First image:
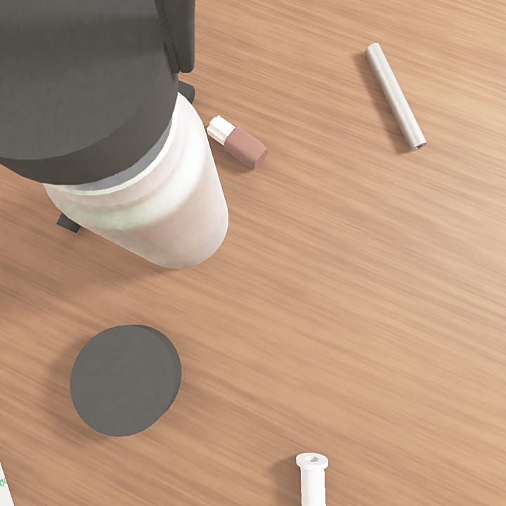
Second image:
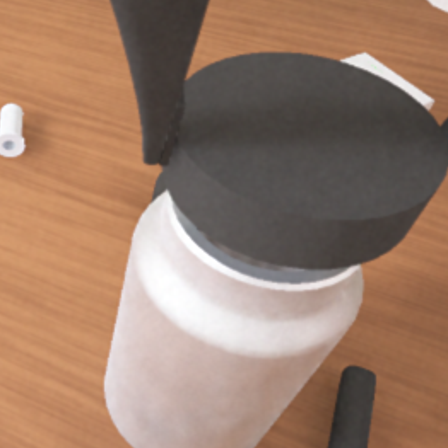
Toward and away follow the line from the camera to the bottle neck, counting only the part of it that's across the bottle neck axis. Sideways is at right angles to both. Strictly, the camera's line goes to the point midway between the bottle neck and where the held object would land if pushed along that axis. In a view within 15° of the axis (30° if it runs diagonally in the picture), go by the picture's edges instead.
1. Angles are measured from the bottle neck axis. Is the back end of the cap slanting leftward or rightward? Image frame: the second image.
It slants leftward.
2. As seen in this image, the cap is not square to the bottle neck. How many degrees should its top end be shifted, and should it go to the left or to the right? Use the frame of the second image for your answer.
2 degrees, to the right
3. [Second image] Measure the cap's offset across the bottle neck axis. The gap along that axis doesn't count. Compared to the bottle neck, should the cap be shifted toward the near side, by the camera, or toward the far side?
Toward the far side, 1 mm.
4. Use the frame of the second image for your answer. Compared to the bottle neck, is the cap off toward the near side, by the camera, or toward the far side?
Toward the near side, 1 mm.
